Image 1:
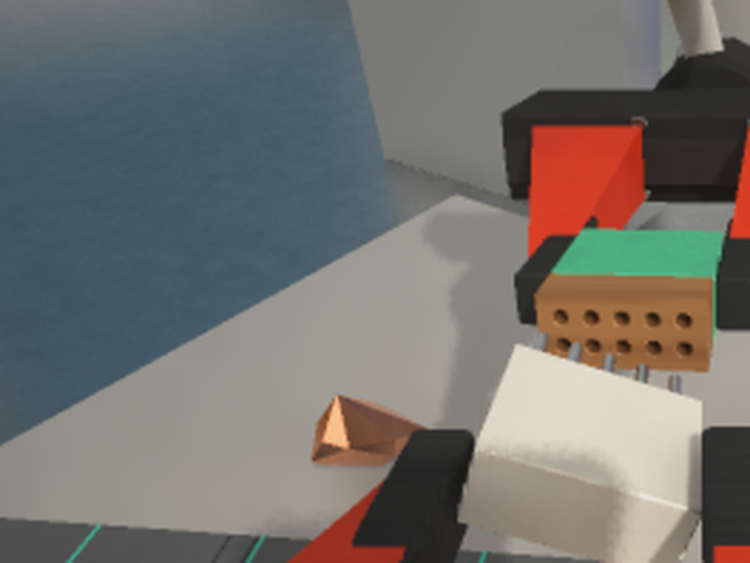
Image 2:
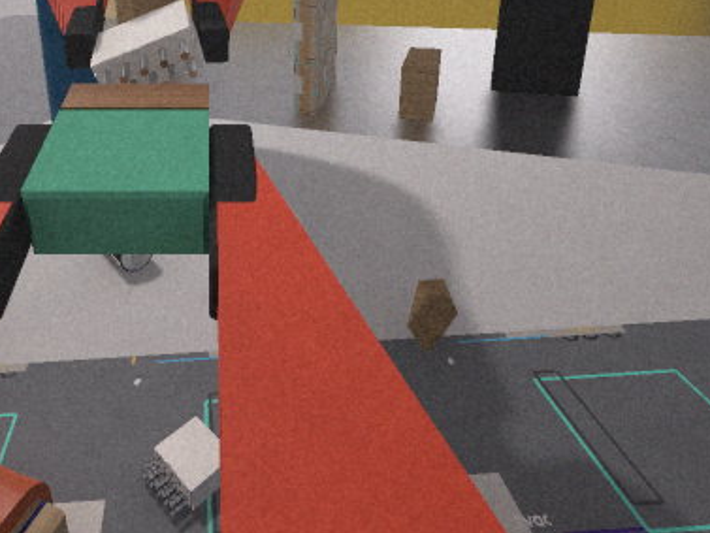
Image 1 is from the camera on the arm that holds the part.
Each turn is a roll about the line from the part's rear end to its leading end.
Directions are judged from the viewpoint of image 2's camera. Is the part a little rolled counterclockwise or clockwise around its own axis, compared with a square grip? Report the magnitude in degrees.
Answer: Counterclockwise, 21 degrees
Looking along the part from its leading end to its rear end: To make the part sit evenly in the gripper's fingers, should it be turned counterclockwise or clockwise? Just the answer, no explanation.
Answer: Clockwise
